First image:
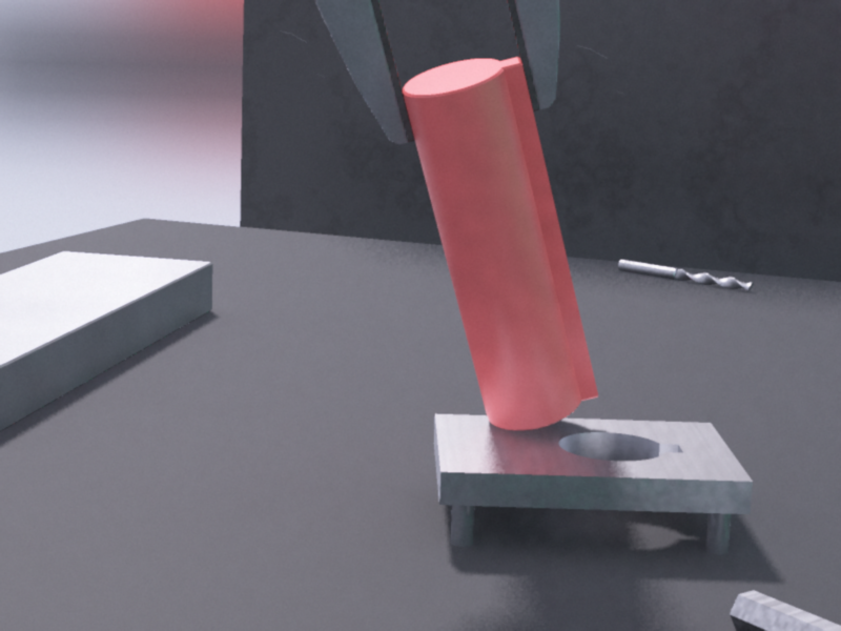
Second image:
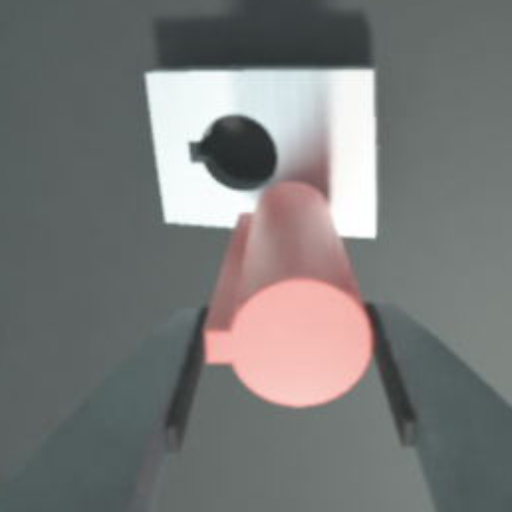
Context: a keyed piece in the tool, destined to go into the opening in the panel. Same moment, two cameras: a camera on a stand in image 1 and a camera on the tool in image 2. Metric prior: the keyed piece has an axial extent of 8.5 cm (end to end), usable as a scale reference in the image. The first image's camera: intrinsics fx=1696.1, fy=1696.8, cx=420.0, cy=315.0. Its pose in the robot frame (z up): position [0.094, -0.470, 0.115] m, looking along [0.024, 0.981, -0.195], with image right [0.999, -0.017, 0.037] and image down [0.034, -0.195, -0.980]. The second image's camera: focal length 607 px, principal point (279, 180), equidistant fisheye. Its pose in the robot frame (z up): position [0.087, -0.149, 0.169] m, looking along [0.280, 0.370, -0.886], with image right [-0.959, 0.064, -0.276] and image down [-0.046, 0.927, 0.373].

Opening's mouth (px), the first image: (612, 446)
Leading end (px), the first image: (534, 407)
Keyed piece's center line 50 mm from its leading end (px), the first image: (488, 218)
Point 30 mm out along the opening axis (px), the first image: (619, 319)
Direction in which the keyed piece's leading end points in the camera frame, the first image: [0.24, 0.89, 0.39]
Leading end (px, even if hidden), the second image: (291, 220)
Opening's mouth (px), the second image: (237, 153)
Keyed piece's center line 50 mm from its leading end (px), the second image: (295, 275)
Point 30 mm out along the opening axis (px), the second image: (198, 193)
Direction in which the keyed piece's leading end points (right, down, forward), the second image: [0.00, -0.17, 0.98]
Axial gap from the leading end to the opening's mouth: 0.40 cm
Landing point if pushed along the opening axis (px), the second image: (295, 214)
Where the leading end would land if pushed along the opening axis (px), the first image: (534, 423)
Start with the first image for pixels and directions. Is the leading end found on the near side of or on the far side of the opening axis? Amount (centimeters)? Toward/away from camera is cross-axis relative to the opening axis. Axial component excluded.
Far side, 1.67 cm
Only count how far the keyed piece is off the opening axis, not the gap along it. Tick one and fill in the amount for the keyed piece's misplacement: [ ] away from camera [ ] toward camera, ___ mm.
Away from camera, 16.7 mm
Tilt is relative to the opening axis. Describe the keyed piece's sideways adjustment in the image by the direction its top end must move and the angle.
Right, 15°
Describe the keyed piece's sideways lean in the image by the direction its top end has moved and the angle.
Left, 15°
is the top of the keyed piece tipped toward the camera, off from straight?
yes
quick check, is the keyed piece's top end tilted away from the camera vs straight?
no
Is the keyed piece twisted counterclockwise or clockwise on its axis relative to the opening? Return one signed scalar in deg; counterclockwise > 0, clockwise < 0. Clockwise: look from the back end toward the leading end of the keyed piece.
0
